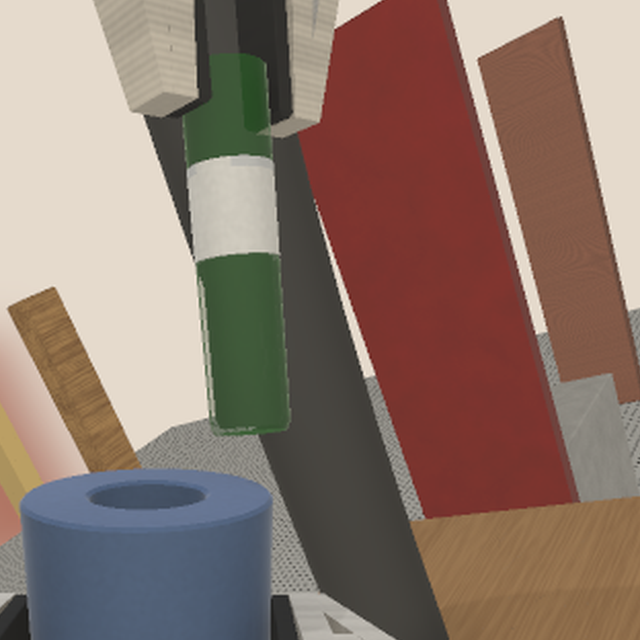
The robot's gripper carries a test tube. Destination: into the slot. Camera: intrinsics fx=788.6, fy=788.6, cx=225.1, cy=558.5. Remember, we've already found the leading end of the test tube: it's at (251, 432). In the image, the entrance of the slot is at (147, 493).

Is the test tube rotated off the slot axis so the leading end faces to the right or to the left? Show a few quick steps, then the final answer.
Leading end at (251, 432)
30 mm back along its center line: (228, 147)
If it were straight, that would be at (253, 138)
The difference has a component of 24.1 px to the left
At about 9.6 px/mm, that's 24.1 / 9.6 = 2.5 mm
Its back end leans asin(2.5 / 30) = 5° that way, so its leading end points to the right
=> right
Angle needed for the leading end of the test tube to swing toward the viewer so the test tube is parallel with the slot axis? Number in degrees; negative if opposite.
-6
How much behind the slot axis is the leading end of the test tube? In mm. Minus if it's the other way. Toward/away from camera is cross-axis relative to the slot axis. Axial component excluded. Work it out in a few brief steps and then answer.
Leading end at (251, 432), slot at (147, 493)
Gap along the axis ≈ 5.2 mm
Pushed straight in, it lands at (250, 477)
Its miss has a component of 15.5 px away from the viewer
Scale that way ≈ 2.04 px/mm
Offset = 15.5 / 2.04 = 7.6 mm
=> 7.6
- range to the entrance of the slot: 8.5 cm
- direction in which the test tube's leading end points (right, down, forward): [0.09, 0.97, 0.22]
